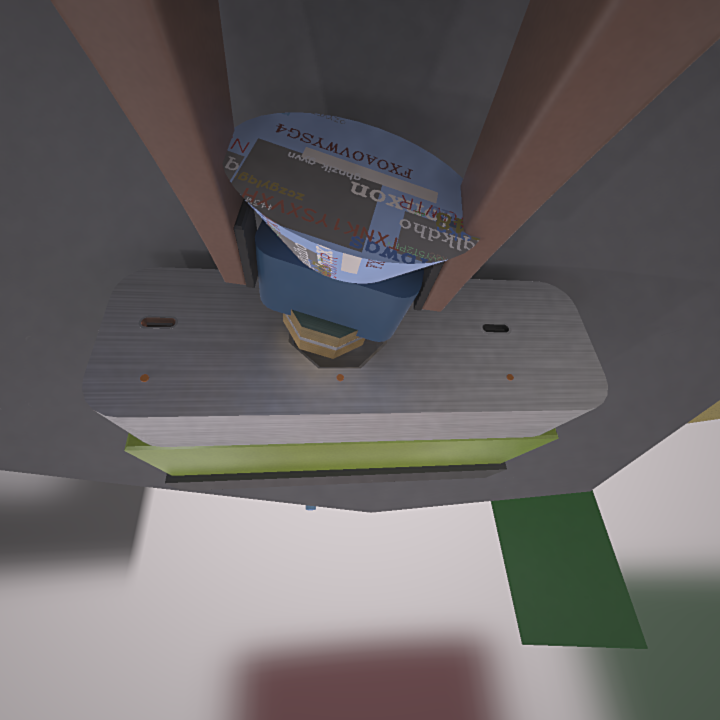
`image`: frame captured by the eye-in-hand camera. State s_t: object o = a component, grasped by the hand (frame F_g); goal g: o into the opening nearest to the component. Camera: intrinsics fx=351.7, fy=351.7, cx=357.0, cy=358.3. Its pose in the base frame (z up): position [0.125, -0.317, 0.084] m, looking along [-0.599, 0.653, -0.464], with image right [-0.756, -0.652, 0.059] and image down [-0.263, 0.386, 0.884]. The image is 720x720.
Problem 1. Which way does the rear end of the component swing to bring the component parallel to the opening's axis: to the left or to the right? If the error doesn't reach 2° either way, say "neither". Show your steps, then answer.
Tip at (327,321)
30 mm back along its center line: (343,249)
If it were straight, that would be at (333,242)
The difference has a component of 10.9 px to the right
At about 4.72 px/mm, that's 10.9 / 4.72 = 2.3 mm
Its rear end leans asin(2.3 / 30) = 4° that way, so its tip points to the left
Final answer: left
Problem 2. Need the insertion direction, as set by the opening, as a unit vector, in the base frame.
[-0.56, 0.83, 0.00]
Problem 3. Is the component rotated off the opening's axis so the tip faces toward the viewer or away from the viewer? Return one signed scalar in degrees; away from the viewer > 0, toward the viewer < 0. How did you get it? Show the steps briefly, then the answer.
Tip at (327,321)
30 mm back along its center line: (343,249)
If it were straight, that would be at (333,242)
The difference has a component of 5.4 px toward the viewer
At about 3.43 px/mm, that's 5.4 / 3.43 = 1.6 mm
Its rear end leans asin(1.6 / 30) = 3° that way, so its tip points away from the viewer
Final answer: 3
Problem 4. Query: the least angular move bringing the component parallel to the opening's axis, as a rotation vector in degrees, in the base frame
[3, 2, 4]
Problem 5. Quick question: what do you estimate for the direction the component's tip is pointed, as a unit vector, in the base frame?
[-0.49, 0.87, -0.06]
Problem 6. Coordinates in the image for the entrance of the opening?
(338,325)
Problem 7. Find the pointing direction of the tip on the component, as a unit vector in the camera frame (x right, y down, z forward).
[-0.19, 0.41, 0.89]
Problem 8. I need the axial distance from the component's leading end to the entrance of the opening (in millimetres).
1.2
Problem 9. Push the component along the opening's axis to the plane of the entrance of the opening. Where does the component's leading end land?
(326,323)
